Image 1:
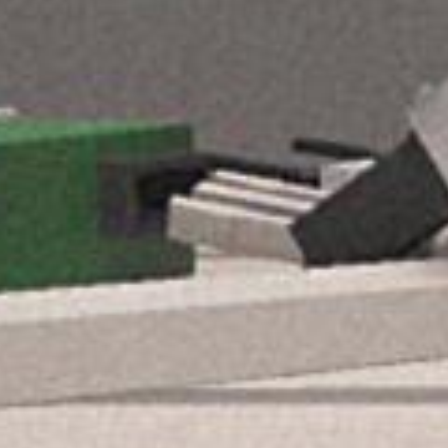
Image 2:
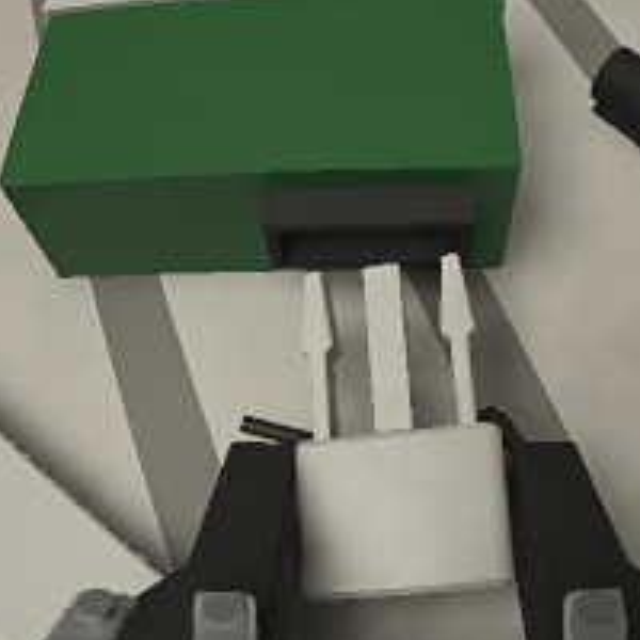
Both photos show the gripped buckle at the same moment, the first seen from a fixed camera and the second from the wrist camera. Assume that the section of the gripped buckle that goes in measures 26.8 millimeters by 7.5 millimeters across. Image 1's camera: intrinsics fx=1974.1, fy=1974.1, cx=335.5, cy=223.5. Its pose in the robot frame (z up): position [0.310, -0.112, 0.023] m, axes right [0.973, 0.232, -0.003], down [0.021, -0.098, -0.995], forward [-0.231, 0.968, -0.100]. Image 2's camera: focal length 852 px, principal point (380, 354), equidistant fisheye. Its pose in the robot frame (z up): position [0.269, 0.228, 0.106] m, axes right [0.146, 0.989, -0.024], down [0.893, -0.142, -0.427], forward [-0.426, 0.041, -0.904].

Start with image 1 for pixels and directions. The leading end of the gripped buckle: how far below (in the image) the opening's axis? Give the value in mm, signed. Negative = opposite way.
2
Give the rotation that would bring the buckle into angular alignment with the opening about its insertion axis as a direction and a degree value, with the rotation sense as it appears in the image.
clockwise 8 deg
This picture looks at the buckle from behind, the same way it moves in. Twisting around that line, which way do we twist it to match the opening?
Clockwise.
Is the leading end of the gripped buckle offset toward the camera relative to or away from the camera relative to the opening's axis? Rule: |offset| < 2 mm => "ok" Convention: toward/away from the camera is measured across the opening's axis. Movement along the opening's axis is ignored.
Away
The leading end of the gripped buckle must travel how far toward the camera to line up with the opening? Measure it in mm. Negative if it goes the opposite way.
2
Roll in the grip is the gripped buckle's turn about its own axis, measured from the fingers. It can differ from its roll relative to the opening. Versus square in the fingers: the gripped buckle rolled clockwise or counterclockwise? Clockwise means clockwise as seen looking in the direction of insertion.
Counterclockwise
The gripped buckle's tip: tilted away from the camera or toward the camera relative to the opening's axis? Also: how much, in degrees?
Toward, 5°
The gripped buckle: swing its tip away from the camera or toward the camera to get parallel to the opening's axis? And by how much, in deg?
Away, 5°
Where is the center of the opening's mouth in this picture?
(172, 192)
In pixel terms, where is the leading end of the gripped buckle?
(195, 204)
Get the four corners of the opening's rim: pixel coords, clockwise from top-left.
(136, 173), (205, 163), (205, 209), (137, 223)
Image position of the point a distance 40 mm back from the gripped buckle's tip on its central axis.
(401, 245)
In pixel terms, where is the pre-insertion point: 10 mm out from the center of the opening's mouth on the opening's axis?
(221, 194)
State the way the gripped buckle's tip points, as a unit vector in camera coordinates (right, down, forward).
[-0.94, -0.18, 0.28]
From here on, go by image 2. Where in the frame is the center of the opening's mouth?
(369, 245)
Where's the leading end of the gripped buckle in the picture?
(383, 272)
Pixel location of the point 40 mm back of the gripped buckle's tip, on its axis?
(405, 528)
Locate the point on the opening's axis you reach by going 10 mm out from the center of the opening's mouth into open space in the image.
(368, 301)
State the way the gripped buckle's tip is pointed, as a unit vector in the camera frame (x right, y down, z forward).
[-0.08, -0.96, 0.28]
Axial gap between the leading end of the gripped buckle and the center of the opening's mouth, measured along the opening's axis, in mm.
4 mm
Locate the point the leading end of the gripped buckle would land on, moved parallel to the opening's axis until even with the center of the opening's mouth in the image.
(383, 253)
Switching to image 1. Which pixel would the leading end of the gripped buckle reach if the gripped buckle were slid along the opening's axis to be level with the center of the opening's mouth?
(178, 203)
